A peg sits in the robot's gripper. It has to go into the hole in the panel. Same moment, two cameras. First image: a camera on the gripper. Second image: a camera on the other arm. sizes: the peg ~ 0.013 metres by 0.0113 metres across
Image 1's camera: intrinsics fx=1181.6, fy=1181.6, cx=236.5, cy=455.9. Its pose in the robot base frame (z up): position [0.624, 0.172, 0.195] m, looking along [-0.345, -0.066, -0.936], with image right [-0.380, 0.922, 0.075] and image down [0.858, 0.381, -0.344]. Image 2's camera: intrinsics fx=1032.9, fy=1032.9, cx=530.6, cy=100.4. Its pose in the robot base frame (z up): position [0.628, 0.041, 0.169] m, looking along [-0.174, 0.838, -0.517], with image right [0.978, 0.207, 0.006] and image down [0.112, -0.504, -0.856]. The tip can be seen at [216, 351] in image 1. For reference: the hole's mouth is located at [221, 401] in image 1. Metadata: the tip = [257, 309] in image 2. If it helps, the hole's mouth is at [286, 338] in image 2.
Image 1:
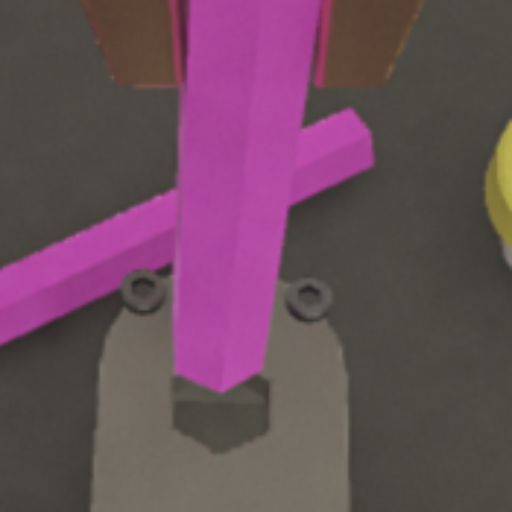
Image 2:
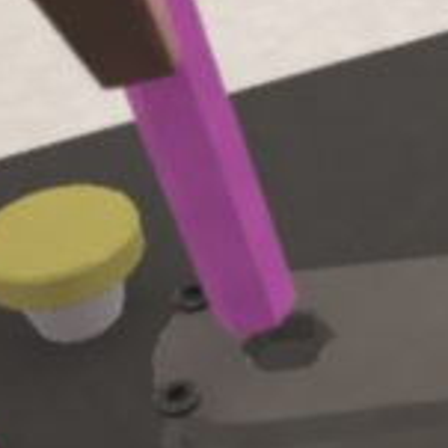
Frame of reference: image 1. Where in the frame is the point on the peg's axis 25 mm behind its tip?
[228, 230]

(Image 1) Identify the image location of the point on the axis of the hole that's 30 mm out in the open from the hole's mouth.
[237, 299]

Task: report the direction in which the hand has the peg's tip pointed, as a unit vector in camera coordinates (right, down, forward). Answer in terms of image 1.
[-0.07, 0.47, 0.88]

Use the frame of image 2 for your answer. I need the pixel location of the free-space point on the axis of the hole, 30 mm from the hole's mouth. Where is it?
[263, 192]

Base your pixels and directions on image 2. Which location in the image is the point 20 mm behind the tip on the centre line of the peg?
[221, 212]

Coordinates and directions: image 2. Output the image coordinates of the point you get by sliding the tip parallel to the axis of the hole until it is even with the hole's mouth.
[263, 346]

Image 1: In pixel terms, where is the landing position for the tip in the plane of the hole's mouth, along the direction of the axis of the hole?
[213, 376]

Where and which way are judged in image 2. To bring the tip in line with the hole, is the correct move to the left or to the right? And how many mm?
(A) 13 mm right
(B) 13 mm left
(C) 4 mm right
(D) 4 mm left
C

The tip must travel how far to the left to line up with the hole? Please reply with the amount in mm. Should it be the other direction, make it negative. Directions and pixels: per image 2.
-4

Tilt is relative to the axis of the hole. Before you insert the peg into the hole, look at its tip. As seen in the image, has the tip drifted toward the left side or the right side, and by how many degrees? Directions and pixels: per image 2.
The right side, 8 degrees

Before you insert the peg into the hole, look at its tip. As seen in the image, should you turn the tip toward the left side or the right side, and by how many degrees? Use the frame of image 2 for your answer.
The left side, 8 degrees

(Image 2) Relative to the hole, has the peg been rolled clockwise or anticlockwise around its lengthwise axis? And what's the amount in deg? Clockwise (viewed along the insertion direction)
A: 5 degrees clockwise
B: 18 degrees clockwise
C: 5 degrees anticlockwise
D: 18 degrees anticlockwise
C

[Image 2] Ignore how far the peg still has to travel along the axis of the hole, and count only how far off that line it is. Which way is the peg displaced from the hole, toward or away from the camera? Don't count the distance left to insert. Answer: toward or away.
toward

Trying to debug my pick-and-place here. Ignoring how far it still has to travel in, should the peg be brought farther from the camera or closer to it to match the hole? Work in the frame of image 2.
Farther
